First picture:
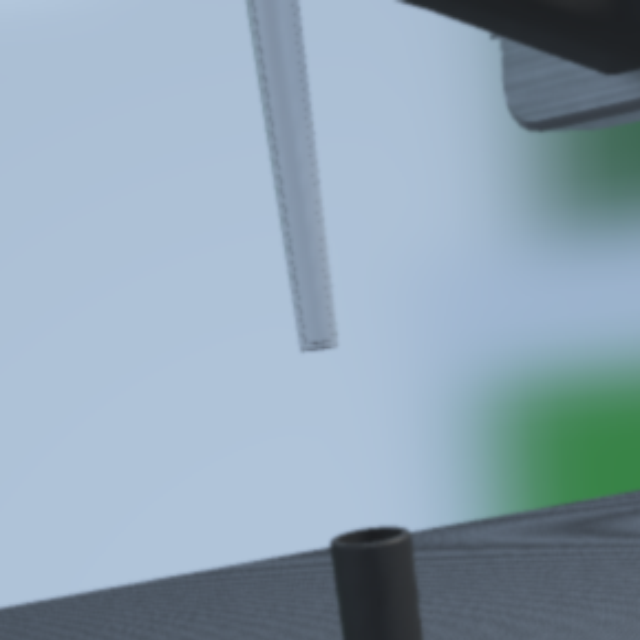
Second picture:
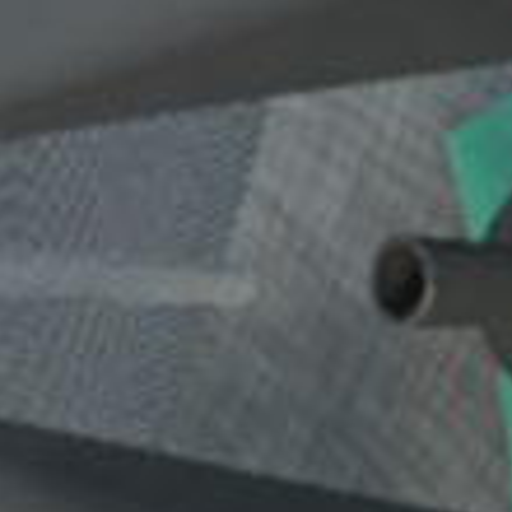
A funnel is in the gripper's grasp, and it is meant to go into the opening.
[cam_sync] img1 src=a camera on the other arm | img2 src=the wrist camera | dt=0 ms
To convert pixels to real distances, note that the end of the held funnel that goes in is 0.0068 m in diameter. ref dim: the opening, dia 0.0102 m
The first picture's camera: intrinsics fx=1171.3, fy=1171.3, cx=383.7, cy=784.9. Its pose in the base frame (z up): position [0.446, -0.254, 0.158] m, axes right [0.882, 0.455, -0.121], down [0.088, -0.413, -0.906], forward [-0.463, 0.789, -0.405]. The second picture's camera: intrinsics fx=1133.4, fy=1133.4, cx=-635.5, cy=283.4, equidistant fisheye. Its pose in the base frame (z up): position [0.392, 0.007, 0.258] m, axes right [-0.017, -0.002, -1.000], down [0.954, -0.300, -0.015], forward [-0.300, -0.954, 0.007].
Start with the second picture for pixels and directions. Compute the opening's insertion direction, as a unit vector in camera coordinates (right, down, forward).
[1.00, 0.02, -0.01]

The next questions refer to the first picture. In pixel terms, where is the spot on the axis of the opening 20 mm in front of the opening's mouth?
(352, 401)

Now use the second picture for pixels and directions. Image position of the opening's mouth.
(399, 281)

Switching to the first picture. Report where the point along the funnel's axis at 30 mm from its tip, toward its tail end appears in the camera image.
(286, 106)

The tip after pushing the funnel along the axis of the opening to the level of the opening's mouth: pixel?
(346, 544)

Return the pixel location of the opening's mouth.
(369, 535)

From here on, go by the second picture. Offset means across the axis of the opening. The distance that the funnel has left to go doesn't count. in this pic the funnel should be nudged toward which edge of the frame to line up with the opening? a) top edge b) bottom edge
a

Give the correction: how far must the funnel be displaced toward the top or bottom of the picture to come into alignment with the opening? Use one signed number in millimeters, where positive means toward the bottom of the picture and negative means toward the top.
-0.7 mm

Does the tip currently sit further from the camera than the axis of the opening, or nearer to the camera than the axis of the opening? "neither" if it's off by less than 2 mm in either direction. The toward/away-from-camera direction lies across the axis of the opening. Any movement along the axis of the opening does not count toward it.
Further

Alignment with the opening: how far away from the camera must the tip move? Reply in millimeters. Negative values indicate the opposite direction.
-5.7

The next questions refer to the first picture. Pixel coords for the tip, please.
(319, 348)

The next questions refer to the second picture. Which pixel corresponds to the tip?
(243, 282)

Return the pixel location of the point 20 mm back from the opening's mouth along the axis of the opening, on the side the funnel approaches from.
(312, 278)

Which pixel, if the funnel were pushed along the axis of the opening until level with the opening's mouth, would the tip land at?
(370, 285)

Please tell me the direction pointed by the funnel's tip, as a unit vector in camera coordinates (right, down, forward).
[1.00, 0.01, -0.01]
